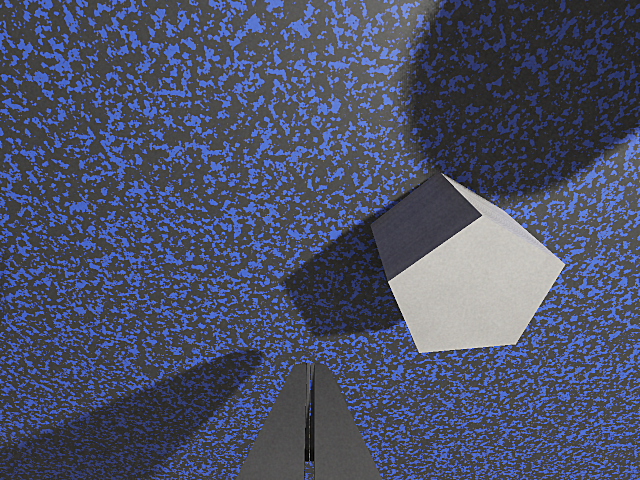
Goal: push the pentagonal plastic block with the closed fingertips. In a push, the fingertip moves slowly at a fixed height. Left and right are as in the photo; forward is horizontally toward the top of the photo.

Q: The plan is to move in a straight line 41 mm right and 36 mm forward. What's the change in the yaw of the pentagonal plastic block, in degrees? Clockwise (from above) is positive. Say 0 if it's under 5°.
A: 0

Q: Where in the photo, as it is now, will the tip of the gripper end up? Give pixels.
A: [427, 294]

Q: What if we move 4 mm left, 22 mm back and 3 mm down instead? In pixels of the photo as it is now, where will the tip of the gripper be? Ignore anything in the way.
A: [301, 400]

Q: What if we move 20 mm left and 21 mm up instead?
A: [250, 418]
